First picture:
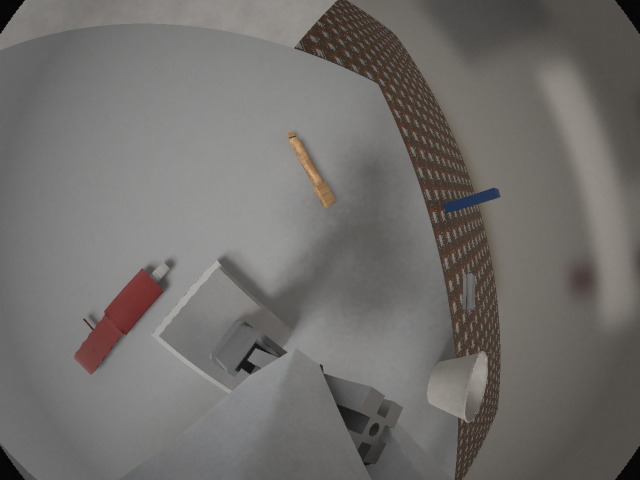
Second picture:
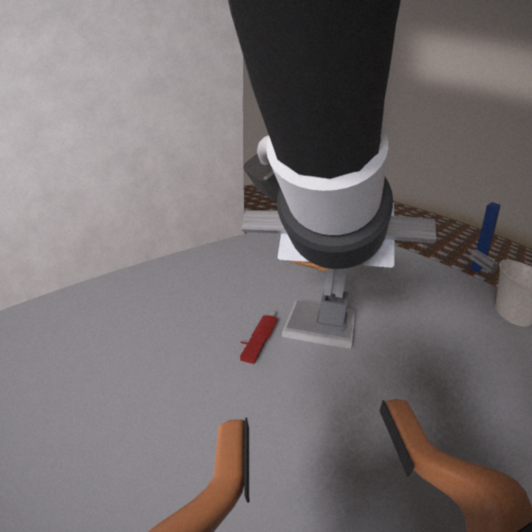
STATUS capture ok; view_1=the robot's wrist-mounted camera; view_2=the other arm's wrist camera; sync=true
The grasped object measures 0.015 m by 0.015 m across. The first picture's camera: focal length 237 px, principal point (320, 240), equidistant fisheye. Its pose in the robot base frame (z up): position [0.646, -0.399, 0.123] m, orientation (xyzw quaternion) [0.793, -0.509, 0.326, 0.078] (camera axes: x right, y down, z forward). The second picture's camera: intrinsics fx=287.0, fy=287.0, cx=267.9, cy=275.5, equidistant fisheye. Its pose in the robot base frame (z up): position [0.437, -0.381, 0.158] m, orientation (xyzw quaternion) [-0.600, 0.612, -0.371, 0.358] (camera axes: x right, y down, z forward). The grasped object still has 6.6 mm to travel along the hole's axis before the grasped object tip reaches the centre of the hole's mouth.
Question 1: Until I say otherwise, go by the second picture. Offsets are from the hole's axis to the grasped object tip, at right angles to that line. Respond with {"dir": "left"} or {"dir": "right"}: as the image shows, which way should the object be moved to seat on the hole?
{"dir": "right"}
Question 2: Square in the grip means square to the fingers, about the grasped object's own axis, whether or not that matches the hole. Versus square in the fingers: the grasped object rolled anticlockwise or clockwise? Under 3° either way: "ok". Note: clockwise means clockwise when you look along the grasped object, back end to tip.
ok
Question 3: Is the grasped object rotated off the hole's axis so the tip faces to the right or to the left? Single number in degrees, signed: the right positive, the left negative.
-0.7
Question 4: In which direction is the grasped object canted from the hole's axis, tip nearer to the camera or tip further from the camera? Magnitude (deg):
2.0° nearer
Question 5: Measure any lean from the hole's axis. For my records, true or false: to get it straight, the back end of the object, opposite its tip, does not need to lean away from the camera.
True
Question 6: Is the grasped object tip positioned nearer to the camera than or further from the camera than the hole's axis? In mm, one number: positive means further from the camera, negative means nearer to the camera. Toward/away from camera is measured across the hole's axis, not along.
-3.9
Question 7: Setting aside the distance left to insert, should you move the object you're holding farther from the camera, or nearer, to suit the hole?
Farther
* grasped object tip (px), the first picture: (259, 374)
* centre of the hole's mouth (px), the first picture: (261, 364)
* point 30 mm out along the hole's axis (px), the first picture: (301, 387)
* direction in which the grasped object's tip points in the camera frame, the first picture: [-0.62, 0.22, 0.75]
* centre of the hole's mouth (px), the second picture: (335, 296)
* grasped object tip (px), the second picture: (333, 291)
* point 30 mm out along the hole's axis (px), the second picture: (339, 264)
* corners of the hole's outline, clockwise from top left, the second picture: (327, 290), (344, 293), (343, 302), (325, 299)
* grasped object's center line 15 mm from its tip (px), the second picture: (336, 275)
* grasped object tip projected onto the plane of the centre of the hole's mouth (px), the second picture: (332, 298)
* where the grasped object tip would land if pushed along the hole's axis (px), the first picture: (253, 370)
